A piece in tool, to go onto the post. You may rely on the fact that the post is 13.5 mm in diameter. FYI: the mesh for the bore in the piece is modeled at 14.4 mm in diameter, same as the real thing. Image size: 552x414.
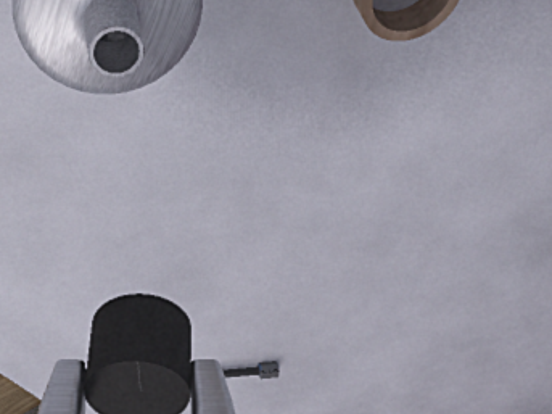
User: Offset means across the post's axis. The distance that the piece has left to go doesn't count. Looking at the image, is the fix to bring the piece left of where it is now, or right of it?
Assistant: The fix is to bring it right.
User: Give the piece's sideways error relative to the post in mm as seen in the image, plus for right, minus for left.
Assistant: -4.4 mm
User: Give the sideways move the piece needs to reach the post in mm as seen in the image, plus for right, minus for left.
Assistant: +4.4 mm
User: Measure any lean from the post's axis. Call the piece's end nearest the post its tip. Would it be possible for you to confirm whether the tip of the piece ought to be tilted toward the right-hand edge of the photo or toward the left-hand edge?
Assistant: It ought to be tilted toward the left-hand edge.
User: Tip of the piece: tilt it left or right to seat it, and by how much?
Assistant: Left by 10°
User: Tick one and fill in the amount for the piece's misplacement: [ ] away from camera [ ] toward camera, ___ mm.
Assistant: Away from camera, 1.3 mm
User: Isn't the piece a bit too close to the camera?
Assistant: No
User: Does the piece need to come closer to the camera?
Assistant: Yes.
